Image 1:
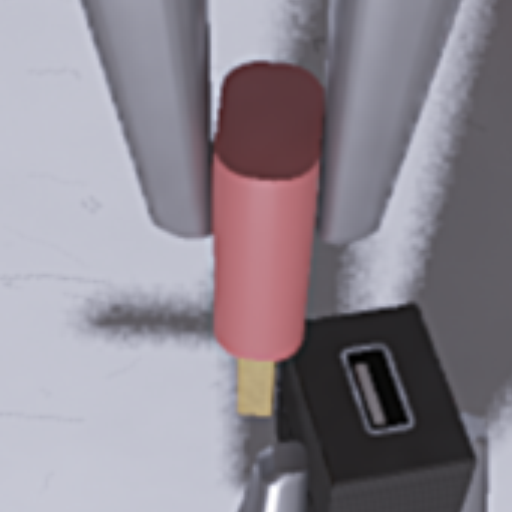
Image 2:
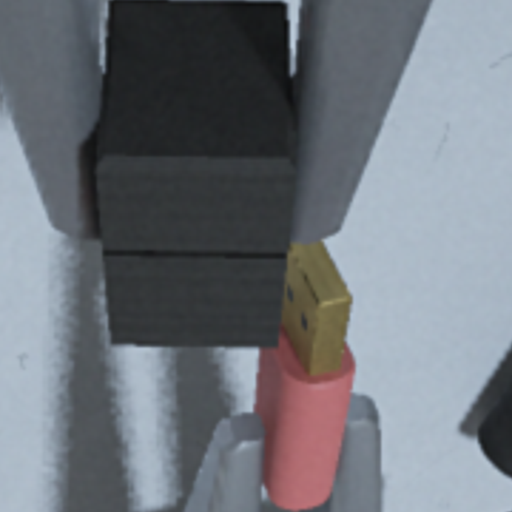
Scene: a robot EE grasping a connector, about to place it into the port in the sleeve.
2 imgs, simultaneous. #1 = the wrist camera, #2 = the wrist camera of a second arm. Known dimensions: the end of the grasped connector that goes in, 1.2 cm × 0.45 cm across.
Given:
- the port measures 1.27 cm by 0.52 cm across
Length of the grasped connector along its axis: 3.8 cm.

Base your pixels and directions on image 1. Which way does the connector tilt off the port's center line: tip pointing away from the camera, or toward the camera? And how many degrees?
Away, 2°

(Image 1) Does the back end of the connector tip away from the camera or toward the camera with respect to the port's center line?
Toward

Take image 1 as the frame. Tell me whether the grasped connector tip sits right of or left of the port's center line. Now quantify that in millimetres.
Left, 15 mm

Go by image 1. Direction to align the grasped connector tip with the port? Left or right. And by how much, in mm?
Right, 15 mm

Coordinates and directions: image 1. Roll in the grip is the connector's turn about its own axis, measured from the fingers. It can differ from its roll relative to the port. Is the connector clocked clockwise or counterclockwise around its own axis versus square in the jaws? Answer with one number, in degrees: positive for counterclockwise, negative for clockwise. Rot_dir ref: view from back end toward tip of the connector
-3

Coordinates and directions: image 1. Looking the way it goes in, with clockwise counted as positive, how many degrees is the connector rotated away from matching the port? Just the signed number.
+18

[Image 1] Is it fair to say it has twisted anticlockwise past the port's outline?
No

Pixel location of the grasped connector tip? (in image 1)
(257, 376)

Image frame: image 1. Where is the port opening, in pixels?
(377, 388)

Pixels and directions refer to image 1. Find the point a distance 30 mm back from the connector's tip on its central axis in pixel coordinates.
(266, 183)

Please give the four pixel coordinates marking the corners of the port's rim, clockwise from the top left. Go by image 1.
(344, 353), (383, 346), (411, 424), (371, 431)

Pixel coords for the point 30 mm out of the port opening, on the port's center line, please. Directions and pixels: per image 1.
(410, 197)

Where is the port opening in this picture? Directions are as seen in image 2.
(195, 266)

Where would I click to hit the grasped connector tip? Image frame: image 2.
(319, 267)

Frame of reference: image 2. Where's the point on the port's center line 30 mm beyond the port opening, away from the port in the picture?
(193, 432)

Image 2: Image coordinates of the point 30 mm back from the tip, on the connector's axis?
(295, 435)

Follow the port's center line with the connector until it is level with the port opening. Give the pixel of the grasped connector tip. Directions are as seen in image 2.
(321, 250)

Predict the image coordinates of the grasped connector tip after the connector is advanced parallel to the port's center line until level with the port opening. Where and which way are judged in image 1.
(257, 389)
